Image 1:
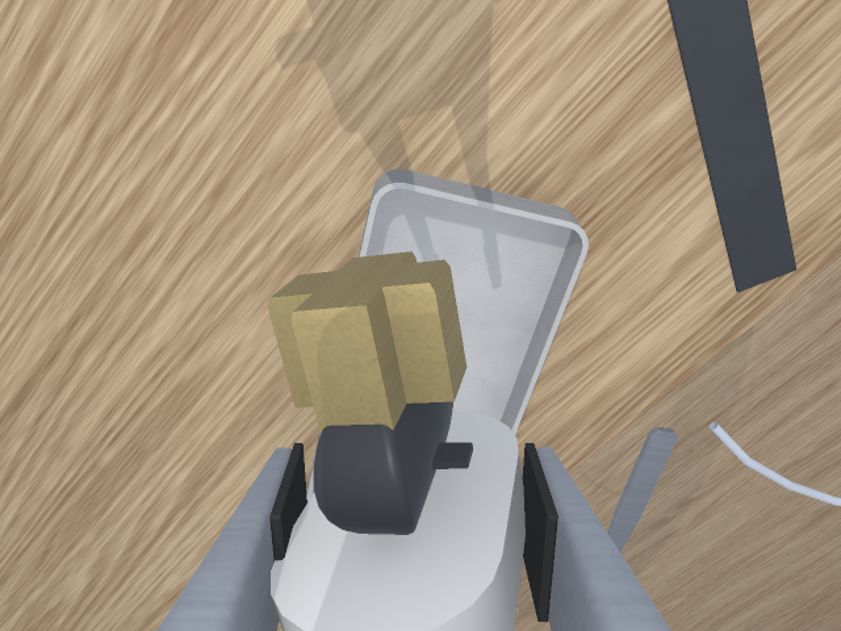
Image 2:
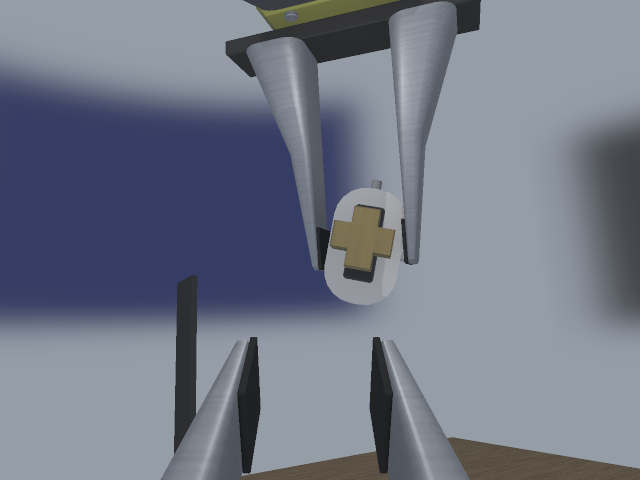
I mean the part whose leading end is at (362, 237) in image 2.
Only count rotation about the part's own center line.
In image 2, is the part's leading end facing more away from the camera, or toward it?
toward

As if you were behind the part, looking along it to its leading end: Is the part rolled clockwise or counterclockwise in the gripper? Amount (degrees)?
counterclockwise, 14°

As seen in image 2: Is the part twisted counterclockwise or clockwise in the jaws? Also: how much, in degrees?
clockwise, 14°

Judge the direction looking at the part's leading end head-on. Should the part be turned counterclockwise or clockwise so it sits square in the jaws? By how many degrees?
counterclockwise, 14°

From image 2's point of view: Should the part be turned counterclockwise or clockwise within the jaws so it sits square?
counterclockwise
